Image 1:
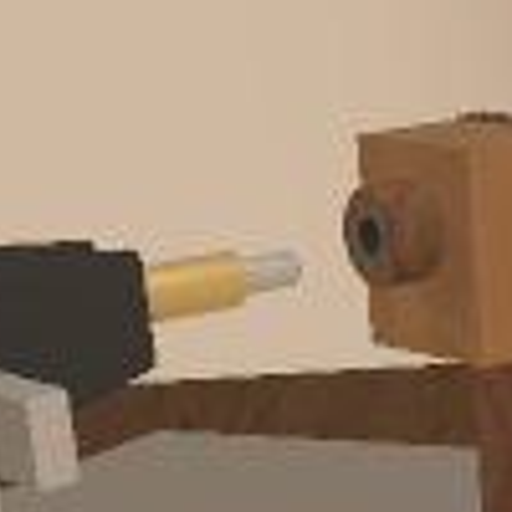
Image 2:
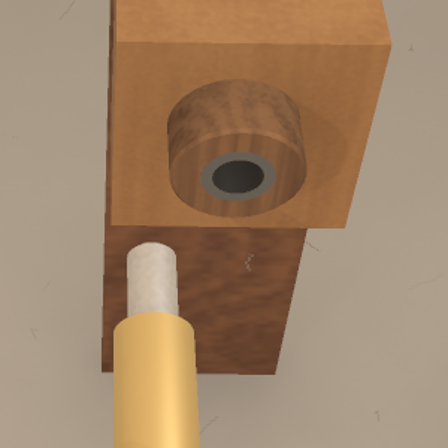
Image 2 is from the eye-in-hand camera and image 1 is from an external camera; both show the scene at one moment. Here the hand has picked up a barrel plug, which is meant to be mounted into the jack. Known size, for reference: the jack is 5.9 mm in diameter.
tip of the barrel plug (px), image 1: [295, 267]
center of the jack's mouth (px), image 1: [370, 237]
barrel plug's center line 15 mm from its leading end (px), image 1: [210, 283]
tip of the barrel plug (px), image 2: [151, 252]
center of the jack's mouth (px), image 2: [238, 177]
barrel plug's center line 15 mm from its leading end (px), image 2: [154, 367]
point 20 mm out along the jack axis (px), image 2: [251, 324]
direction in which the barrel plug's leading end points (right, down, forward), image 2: [0.02, -0.73, 0.68]
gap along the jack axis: 7.5 mm
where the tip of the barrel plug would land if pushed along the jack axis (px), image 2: [150, 200]
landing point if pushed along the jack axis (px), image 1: [336, 260]

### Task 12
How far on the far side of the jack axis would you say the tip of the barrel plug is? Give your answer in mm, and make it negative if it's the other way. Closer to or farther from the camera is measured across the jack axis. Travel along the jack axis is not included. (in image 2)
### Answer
3.4

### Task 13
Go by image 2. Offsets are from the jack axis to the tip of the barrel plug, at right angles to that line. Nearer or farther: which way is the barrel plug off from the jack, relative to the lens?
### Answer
Farther

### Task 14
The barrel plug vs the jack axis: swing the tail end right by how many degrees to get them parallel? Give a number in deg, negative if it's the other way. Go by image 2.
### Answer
0

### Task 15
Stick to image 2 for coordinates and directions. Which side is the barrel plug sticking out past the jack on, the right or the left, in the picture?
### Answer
left

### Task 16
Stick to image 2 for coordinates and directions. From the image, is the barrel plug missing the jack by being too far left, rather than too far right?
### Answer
Yes

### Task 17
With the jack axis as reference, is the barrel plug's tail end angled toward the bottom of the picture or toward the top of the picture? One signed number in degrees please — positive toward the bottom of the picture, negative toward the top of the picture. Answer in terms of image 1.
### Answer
0

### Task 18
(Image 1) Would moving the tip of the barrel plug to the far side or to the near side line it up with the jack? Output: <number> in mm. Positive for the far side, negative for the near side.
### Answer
-10.6
